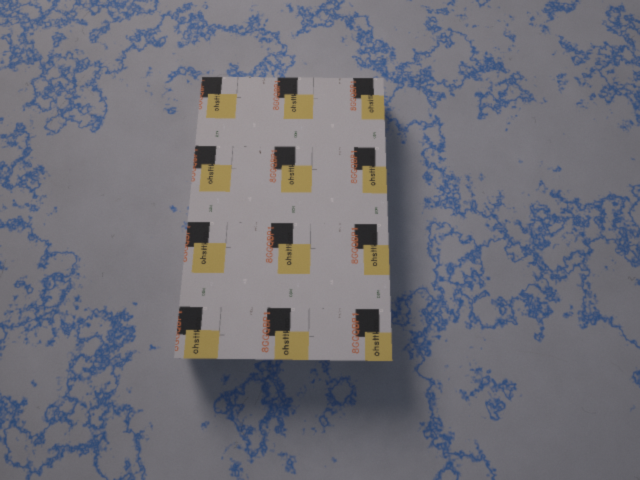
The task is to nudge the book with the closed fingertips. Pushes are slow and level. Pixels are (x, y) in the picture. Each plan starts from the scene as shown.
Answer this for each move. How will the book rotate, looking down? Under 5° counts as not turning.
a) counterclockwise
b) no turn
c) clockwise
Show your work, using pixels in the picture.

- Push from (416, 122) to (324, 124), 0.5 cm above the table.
Center of mass: (289, 210)
Looking along the push, its line passes 6.6 cm right of the center of mass.
Pushing on the right turns it counterclockwise.
Answer: a

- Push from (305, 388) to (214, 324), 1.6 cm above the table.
Center of mass: (289, 210)
Looking along the push, its line passes 8.5 cm left of the center of mass.
Pushing on the left turns it clockwise.
Answer: c

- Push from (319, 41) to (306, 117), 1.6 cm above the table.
Center of mass: (289, 210)
Looking along the push, its line passes 0.1 cm left of the center of mass.
That leaves almost no lever to turn it.
Answer: b

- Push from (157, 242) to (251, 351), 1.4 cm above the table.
Center of mass: (289, 210)
Looking along the push, its line passes 7.6 cm right of the center of mass.
Pushing on the right turns it counterclockwise.
Answer: a

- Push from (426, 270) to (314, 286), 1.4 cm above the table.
Center of mass: (289, 210)
Looking along the push, its line passes 5.3 cm left of the center of mass.
Pushing on the left turns it clockwise.
Answer: c

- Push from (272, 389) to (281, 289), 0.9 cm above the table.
Center of mass: (289, 210)
Looking along the push, its line passes 0.1 cm left of the center of mass.
That leaves almost no lever to turn it.
Answer: b

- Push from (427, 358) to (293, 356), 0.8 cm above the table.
Center of mass: (289, 210)
Looking along the push, its line passes 9.3 cm left of the center of mass.
Pushing on the left turns it clockwise.
Answer: c

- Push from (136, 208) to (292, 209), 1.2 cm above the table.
Center of mass: (289, 210)
The line of the push goes through the center of mass.
That leaves almost no lever to turn it.
Answer: b
